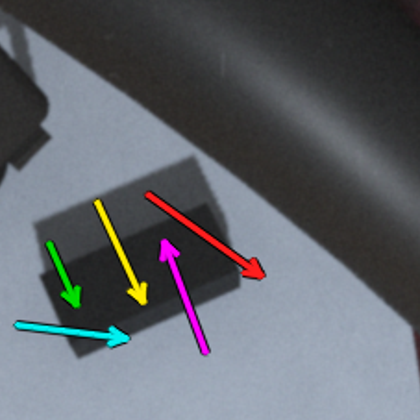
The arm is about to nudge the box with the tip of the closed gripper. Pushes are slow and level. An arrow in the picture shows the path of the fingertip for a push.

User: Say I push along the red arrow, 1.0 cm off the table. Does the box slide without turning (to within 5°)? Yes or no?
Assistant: No
